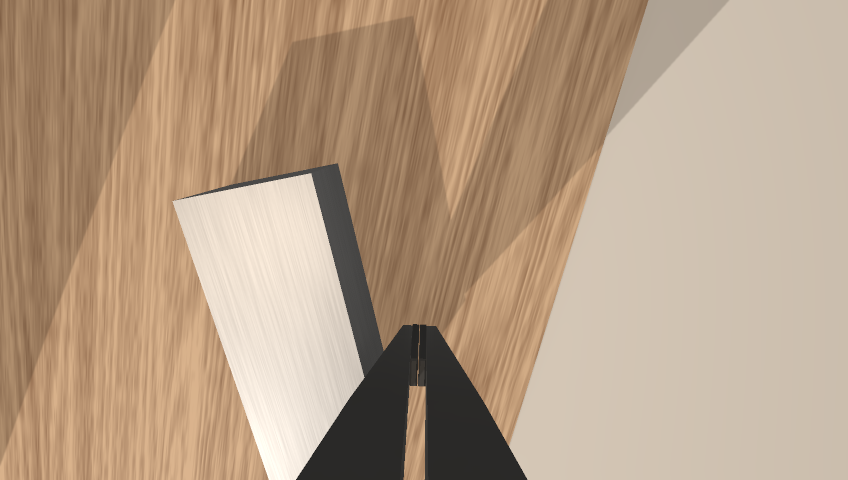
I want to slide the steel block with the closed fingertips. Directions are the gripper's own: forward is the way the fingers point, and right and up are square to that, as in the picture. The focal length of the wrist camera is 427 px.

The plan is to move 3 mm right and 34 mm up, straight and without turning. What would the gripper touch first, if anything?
Nothing
